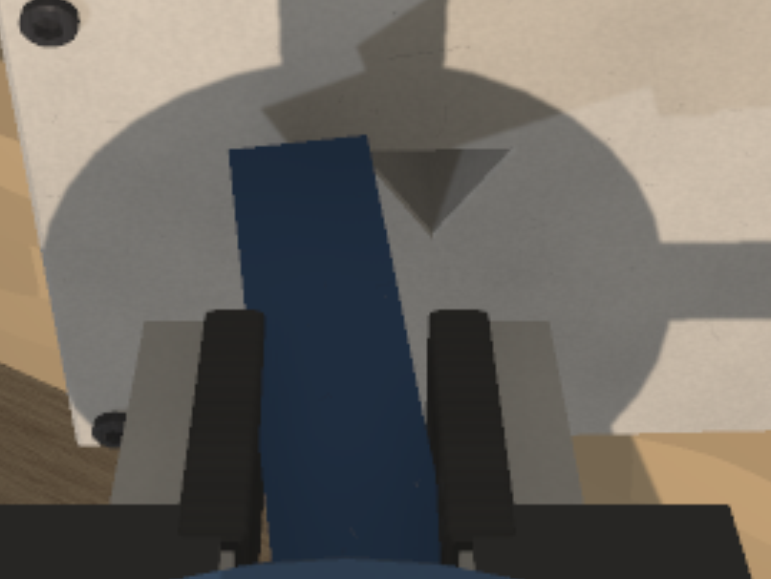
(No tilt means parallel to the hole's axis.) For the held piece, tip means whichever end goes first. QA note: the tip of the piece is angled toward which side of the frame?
Left

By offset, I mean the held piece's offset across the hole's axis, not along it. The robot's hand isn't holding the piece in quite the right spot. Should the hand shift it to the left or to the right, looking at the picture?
It should shift it to the right.

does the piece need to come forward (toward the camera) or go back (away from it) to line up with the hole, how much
back, 6.5 mm

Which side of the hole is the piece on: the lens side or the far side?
the lens side

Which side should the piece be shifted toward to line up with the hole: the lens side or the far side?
the far side
